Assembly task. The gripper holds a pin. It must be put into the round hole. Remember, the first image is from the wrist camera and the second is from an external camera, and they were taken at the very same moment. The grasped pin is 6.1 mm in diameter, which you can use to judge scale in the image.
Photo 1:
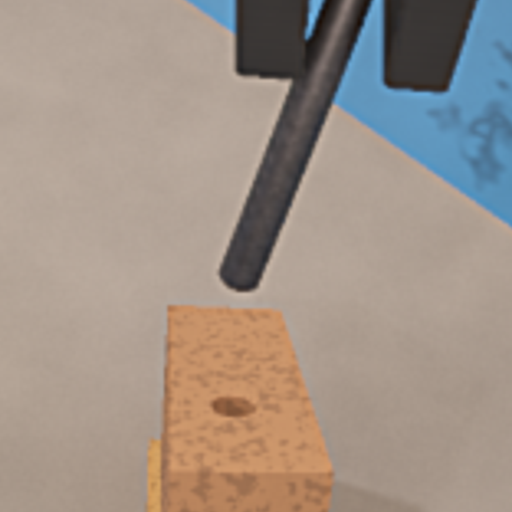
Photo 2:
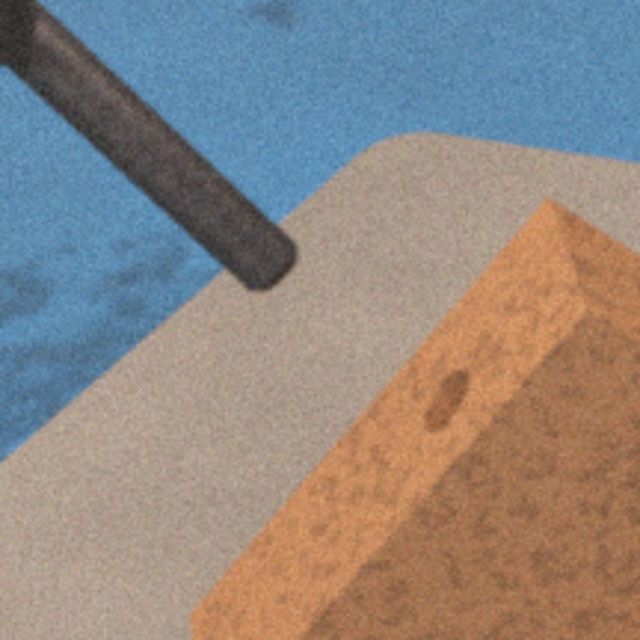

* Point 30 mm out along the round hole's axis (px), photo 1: (248, 223)
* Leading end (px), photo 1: (236, 284)
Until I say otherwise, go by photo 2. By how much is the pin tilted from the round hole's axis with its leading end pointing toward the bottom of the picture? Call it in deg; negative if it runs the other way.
13
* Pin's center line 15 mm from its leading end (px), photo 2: (159, 161)
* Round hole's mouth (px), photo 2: (445, 400)
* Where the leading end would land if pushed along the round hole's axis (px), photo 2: (468, 383)
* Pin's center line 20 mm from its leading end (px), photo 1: (285, 160)
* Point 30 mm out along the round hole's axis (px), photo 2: (183, 249)
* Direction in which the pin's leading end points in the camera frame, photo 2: [0.65, 0.68, 0.34]
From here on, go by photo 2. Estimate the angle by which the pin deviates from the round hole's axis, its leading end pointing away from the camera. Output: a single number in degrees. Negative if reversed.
-11
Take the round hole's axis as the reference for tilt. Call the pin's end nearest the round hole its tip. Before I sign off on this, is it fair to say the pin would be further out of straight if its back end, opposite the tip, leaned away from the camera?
Yes
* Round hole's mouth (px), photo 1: (233, 405)
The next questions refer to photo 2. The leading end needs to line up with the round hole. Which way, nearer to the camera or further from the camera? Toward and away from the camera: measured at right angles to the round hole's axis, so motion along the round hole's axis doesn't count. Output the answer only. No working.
Further
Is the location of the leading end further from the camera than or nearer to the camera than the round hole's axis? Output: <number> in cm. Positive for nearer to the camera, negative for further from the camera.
0.26
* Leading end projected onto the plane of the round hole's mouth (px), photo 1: (225, 415)
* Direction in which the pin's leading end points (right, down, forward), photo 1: [-0.34, 0.92, 0.21]
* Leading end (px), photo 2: (281, 275)
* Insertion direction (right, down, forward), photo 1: [-0.08, 0.99, 0.11]
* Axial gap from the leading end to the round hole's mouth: 2.17 cm
